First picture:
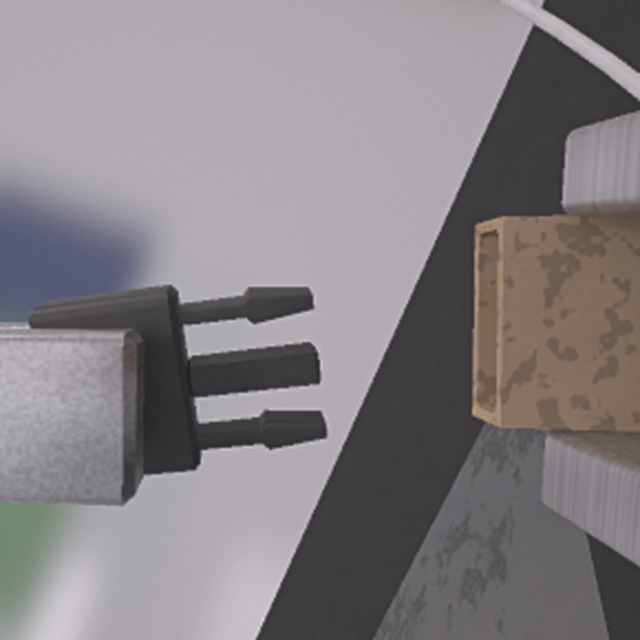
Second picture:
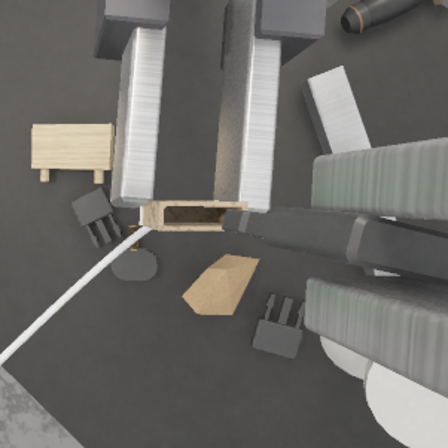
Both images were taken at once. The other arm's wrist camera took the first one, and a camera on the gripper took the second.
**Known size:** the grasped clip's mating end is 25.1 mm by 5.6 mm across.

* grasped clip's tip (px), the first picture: (317, 362)
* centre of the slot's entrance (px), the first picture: (487, 321)
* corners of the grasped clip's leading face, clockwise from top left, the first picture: (307, 286), (312, 293), (328, 439), (322, 424)
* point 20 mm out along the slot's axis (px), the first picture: (344, 319)
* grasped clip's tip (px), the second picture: (261, 227)
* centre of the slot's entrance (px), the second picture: (203, 216)
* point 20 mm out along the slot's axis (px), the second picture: (231, 219)
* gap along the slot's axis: 23 mm
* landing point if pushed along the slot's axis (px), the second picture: (223, 222)
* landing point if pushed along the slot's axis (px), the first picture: (481, 365)
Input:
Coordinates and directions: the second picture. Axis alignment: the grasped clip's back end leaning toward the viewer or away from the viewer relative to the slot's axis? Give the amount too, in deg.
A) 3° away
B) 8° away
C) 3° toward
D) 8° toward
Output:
B
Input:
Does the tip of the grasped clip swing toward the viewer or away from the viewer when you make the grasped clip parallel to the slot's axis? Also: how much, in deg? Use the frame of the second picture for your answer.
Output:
away, 8°
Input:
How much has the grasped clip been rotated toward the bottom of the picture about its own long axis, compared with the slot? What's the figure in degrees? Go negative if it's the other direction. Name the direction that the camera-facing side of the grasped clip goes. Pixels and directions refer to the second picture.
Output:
-12
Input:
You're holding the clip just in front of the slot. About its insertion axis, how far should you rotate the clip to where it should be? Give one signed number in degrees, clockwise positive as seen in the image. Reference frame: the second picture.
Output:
-12°
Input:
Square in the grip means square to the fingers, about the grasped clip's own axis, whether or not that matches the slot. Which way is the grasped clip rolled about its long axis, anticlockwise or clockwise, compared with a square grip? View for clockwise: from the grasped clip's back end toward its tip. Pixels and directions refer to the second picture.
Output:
clockwise
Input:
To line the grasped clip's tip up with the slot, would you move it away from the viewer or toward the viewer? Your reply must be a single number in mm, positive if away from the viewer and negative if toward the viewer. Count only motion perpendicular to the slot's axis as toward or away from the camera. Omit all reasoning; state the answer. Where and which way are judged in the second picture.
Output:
-7
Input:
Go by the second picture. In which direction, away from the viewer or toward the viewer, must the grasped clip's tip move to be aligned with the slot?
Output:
toward
